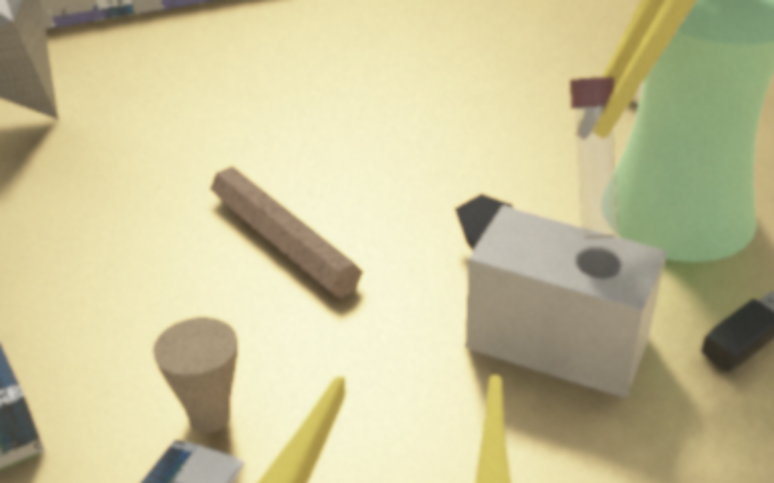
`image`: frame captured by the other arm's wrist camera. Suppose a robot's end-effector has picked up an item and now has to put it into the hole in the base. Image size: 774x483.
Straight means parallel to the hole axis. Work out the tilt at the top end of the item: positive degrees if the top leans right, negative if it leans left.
-12°

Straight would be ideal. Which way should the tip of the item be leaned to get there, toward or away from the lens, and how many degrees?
Away from the lens, 33°
